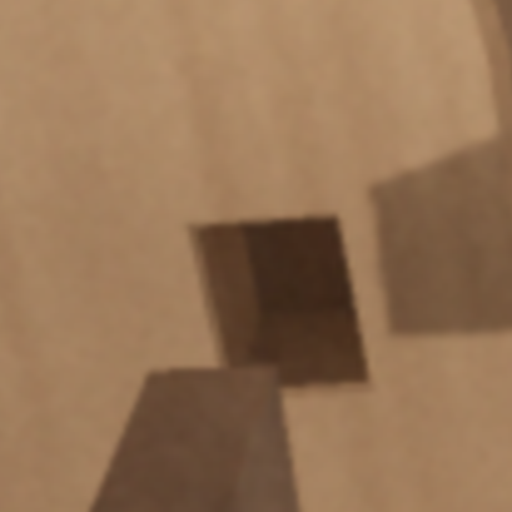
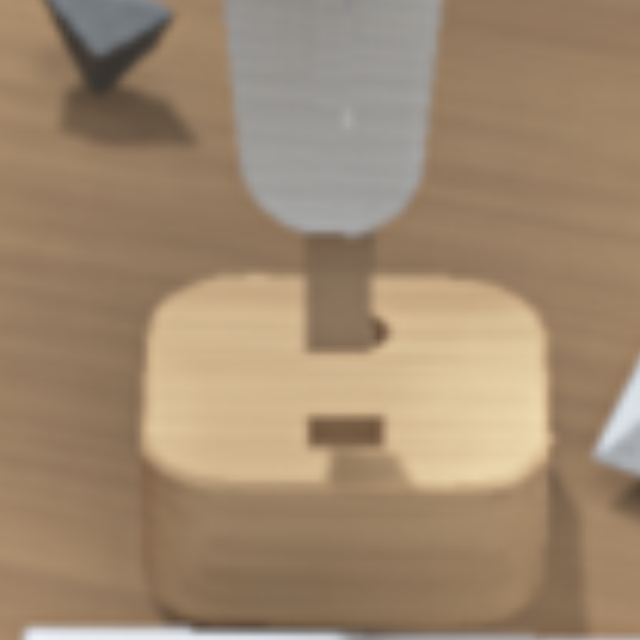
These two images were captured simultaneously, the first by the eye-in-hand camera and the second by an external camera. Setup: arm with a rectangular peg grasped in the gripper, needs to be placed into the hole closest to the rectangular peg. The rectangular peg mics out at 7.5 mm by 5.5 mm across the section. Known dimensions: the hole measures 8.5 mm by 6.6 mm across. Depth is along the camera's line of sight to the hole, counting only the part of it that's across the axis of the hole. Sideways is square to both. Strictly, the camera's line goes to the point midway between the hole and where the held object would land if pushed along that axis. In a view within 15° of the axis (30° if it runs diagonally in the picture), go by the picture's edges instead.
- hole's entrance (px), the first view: [283, 308]
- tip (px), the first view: [226, 444]
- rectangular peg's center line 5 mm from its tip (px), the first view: [206, 500]
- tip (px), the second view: [338, 340]
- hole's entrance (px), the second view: [346, 430]
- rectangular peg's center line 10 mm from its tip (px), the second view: [339, 264]
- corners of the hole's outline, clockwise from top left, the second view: [308, 414], [383, 415], [383, 445], [308, 445]
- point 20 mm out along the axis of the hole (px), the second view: [347, 280]
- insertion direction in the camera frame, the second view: [-0.08, 0.85, 0.52]
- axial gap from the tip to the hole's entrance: 11.4 mm
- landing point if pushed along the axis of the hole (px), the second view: [337, 426]
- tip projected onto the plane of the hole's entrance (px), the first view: [268, 328]
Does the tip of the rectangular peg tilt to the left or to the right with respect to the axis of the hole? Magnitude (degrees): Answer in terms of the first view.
0°
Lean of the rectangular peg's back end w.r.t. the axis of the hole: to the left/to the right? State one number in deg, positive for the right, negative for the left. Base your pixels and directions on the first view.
0
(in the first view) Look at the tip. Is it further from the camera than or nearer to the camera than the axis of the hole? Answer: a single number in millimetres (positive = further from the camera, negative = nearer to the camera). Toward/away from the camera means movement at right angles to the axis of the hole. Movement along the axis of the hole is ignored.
1.3
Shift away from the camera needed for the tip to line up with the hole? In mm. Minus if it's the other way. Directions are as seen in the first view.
-1.3
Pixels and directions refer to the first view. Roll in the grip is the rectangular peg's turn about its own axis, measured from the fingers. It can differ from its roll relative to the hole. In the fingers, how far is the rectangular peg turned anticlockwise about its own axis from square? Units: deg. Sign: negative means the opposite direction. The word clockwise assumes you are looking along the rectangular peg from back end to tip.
0
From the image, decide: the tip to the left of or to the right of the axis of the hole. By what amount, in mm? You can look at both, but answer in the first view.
left, 0.3 mm
